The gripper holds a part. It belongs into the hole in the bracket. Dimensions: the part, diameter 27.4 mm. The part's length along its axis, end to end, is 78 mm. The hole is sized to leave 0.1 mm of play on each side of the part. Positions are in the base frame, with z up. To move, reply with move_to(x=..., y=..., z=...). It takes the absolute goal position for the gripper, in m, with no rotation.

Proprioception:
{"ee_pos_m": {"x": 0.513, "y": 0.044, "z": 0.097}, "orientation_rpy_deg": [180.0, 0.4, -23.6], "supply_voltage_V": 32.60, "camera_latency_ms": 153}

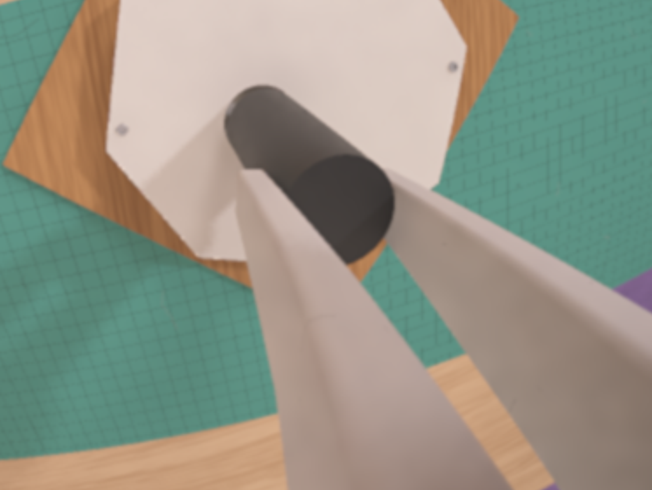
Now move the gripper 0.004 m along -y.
move_to(x=0.513, y=0.040, z=0.097)
